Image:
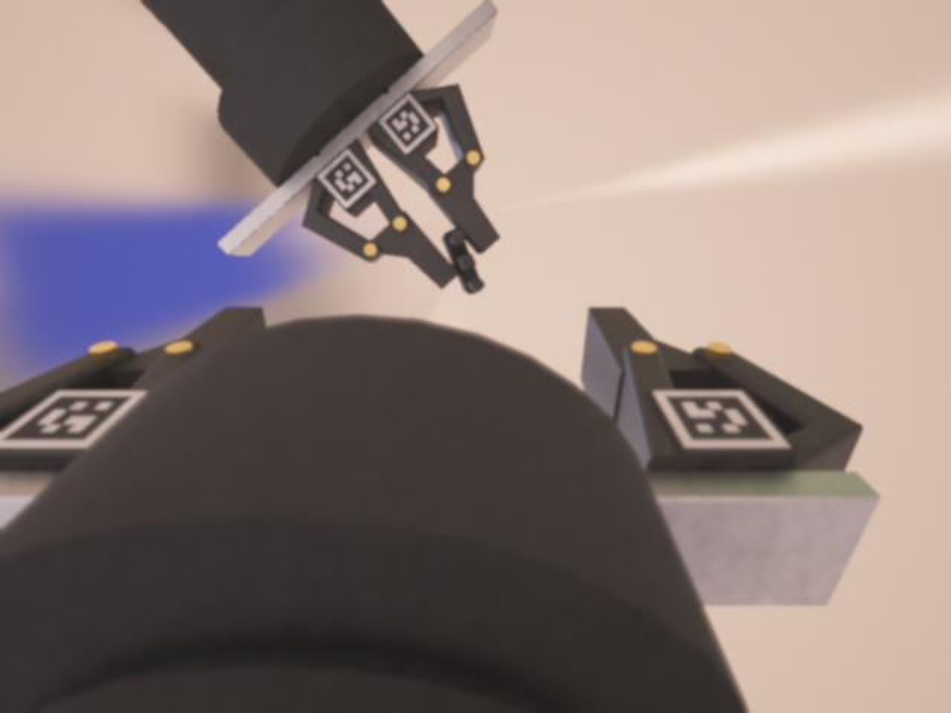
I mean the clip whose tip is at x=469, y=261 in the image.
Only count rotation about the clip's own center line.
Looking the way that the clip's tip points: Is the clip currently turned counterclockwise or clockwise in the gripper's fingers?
Counterclockwise
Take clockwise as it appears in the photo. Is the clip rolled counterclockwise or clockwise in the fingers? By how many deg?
Clockwise, 18.1°
